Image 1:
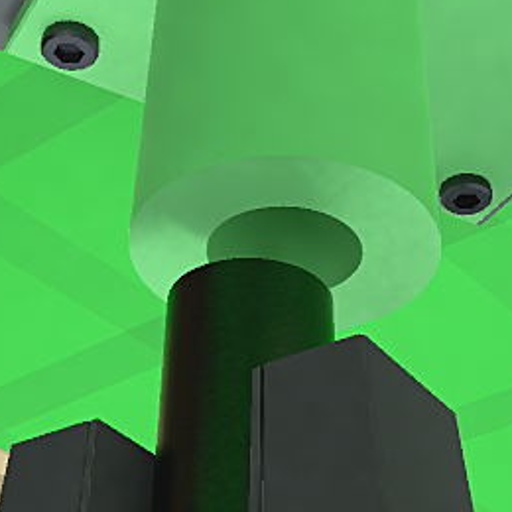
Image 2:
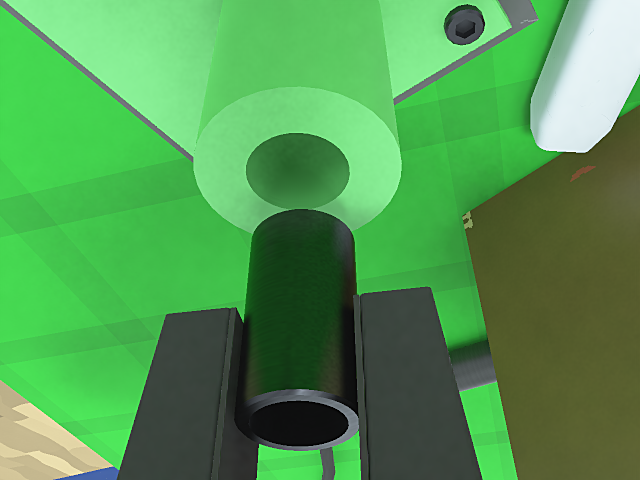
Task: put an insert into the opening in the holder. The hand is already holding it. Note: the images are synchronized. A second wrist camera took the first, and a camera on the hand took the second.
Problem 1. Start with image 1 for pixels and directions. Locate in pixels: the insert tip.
(250, 304)
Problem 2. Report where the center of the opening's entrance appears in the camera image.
(284, 253)
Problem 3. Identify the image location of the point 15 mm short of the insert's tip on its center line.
(245, 505)
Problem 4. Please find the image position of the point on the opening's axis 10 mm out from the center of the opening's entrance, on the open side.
(282, 366)
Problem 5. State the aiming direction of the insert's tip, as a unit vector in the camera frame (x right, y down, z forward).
[0.02, -0.72, 0.69]
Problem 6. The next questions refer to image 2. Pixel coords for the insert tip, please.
(303, 245)
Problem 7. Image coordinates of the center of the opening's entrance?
(297, 173)
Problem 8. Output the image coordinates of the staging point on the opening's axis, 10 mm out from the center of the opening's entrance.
(296, 236)
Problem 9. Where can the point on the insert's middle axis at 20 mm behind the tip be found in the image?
(299, 400)
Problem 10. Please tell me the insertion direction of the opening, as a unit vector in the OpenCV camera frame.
[-0.01, -0.75, 0.66]
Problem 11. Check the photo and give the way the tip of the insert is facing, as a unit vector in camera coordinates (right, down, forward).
[0.00, -0.74, 0.67]
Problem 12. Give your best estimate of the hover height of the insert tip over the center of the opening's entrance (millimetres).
7.3 mm
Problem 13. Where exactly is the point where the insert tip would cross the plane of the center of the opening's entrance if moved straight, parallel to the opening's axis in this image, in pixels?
(303, 201)
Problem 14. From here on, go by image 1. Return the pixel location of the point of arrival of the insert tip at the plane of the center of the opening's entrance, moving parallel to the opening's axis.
(253, 222)
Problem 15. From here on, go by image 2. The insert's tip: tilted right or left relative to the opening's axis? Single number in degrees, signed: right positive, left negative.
0
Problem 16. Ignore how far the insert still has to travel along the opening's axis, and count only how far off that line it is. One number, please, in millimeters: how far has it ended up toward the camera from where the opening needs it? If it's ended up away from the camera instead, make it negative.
-4.6 mm
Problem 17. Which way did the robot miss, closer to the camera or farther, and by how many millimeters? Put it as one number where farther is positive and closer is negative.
+4.6 mm
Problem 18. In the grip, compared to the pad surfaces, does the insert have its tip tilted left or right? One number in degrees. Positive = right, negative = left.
0
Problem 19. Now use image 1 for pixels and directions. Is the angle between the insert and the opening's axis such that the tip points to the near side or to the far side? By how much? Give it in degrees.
0°
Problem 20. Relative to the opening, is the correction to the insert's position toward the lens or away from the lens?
Away from the lens
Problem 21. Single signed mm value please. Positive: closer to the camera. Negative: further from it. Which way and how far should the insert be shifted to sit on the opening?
-4.0
